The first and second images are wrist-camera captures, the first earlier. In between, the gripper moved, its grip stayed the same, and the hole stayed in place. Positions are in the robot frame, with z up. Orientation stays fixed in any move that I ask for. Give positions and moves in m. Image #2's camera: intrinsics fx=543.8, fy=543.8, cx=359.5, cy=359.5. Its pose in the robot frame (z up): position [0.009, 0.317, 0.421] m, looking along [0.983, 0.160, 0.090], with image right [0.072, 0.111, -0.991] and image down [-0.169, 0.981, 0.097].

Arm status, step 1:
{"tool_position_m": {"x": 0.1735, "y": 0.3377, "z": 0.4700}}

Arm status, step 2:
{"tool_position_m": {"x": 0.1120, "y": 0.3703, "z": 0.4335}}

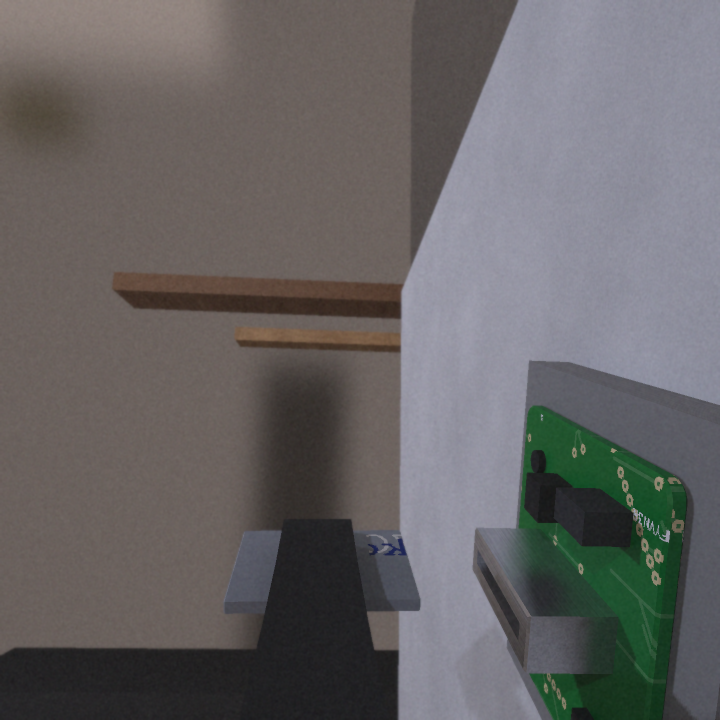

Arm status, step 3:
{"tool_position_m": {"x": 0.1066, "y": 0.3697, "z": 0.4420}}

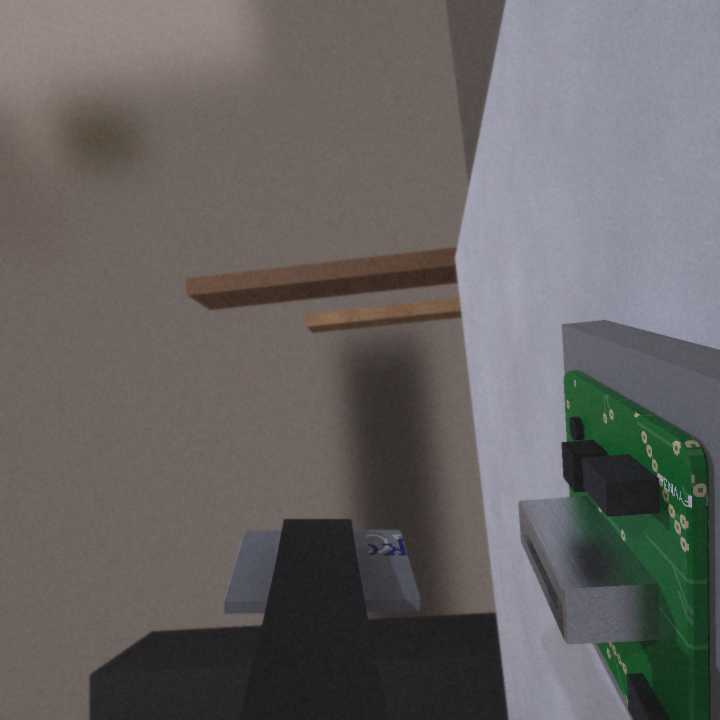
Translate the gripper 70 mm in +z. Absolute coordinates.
{"x": 0.1066, "y": 0.3697, "z": 0.5120}
